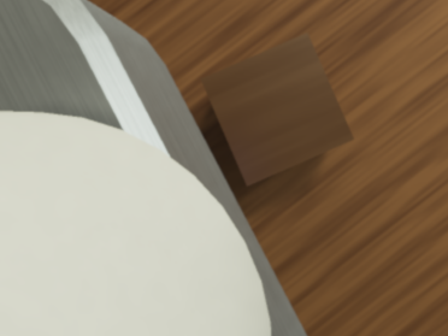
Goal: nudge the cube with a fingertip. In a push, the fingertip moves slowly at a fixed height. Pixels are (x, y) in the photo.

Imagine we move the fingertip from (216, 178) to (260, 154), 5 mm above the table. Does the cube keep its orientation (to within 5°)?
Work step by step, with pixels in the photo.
In the photo, it goes mostly right.
The center of mass is at (277, 110).
The push's line passes below the center of mass.
Pushing right, below the center of mass, turns it counterclockwise.
Answer: No
